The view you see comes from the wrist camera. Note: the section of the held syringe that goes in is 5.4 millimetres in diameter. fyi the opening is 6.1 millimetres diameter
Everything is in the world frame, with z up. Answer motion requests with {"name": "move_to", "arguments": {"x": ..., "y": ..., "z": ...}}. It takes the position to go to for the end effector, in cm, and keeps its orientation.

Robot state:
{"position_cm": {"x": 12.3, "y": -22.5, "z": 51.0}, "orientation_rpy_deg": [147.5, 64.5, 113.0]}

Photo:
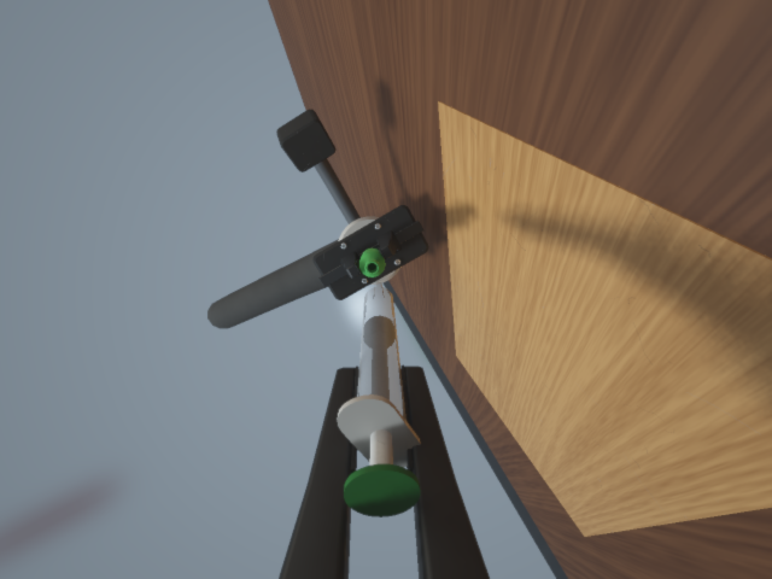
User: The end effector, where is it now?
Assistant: {"x": 12.3, "y": -22.5, "z": 51.0}

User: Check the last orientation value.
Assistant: [147.5, 64.5, 113.0]
